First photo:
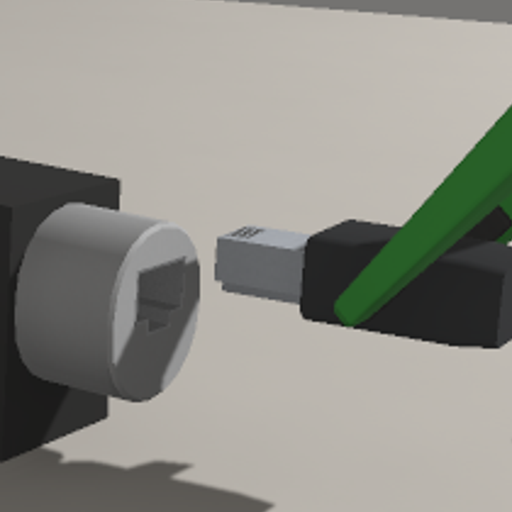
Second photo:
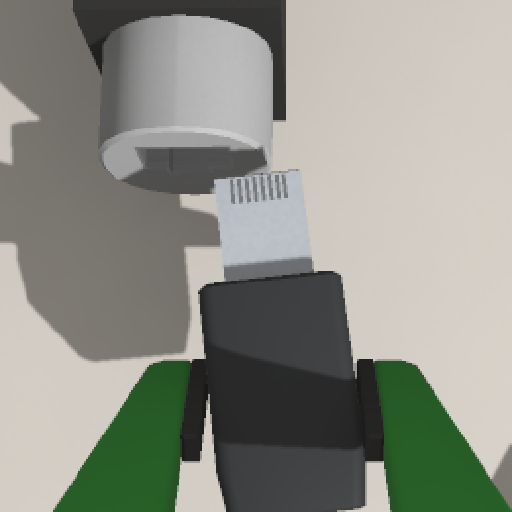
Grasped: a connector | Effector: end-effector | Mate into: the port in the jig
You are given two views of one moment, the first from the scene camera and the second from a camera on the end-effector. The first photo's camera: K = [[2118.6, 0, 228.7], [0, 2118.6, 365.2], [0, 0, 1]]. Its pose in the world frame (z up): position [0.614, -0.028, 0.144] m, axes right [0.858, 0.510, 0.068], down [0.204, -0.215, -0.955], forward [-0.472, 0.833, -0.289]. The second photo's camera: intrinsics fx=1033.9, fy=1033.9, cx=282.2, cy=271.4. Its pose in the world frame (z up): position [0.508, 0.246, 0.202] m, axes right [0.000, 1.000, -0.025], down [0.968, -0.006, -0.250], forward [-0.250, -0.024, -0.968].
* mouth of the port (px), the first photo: (160, 290)
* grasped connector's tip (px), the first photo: (230, 252)
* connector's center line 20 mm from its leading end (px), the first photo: (355, 273)
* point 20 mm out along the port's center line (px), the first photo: (278, 316)
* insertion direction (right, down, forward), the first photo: [-0.86, -0.20, 0.47]
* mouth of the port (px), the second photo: (185, 157)
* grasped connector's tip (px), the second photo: (257, 181)
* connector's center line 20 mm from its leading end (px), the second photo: (274, 324)
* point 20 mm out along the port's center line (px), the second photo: (182, 294)
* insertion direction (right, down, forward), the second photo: [0.00, -0.97, 0.25]
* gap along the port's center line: 5.4 mm
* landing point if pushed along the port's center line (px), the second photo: (257, 143)
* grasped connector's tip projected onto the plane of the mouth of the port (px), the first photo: (199, 245)

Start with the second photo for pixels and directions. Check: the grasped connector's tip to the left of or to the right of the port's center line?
right

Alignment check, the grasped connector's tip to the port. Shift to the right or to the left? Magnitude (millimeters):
left, 10.0 mm

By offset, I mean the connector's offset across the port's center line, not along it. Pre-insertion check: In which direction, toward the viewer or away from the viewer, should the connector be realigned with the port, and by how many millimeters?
Away from the viewer, 5.8 mm

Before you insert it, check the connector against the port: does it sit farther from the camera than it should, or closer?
Closer

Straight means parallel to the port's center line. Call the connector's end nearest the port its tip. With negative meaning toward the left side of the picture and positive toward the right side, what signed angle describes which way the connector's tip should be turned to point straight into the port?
+7°

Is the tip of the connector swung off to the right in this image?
No.

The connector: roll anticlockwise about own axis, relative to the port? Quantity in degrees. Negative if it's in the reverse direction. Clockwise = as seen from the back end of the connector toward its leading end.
-1

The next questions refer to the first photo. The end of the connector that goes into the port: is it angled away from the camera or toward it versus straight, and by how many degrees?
Toward the camera, 6°

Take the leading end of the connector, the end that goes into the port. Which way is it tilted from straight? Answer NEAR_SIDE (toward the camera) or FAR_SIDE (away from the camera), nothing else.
NEAR_SIDE
